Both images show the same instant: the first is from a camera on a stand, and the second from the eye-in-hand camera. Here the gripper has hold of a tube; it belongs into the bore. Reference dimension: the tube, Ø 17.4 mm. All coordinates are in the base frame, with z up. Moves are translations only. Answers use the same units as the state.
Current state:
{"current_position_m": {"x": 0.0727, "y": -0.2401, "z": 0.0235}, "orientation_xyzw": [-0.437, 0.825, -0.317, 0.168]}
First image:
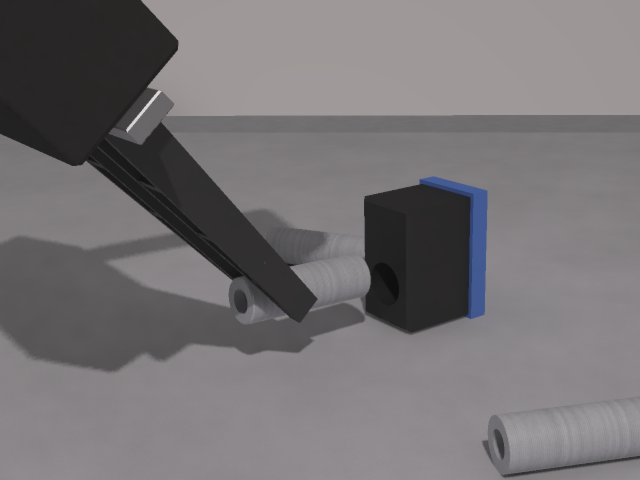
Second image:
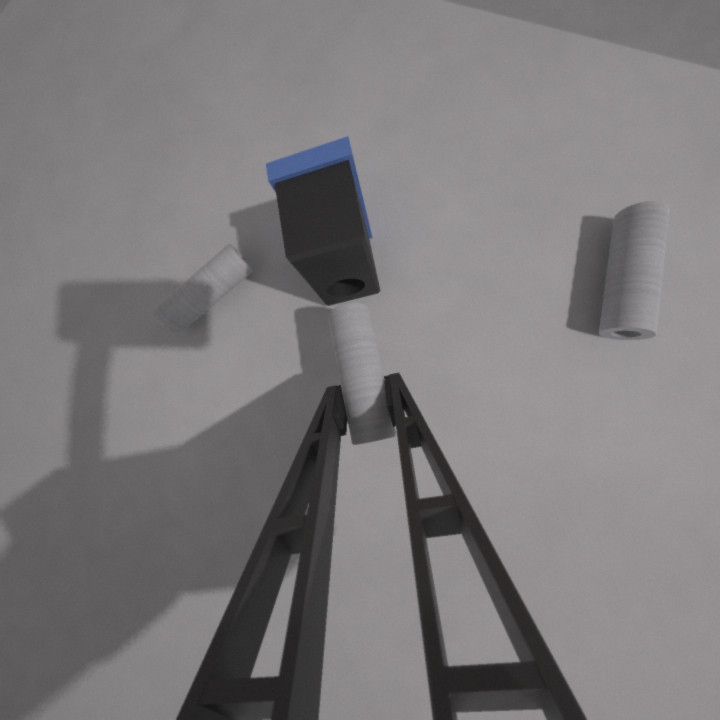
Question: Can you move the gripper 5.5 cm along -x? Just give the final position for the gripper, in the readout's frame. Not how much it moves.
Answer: {"x": 0.0177, "y": -0.2401, "z": 0.0235}
